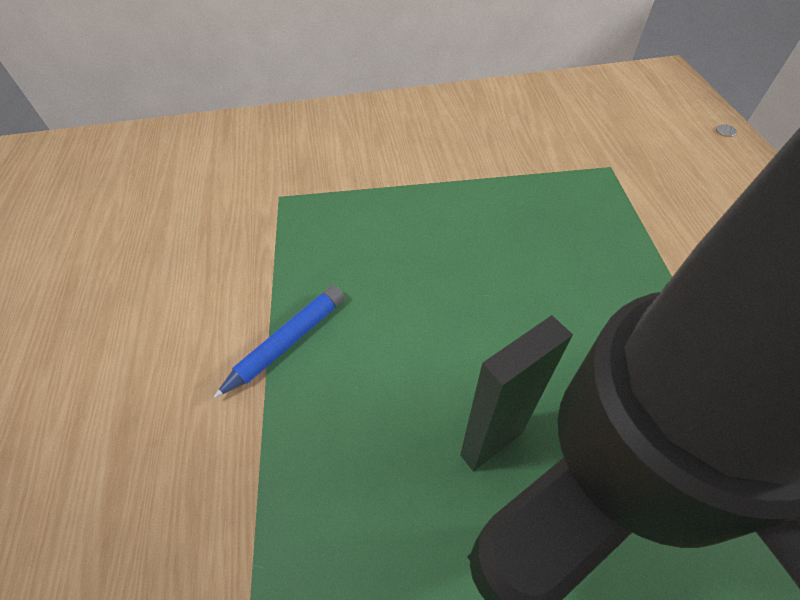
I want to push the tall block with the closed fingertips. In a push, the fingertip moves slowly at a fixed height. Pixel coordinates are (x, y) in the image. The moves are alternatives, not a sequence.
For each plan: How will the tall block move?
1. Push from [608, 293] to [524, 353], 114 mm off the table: It starts to tip over.
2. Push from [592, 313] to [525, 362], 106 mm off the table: It starts to tip over.
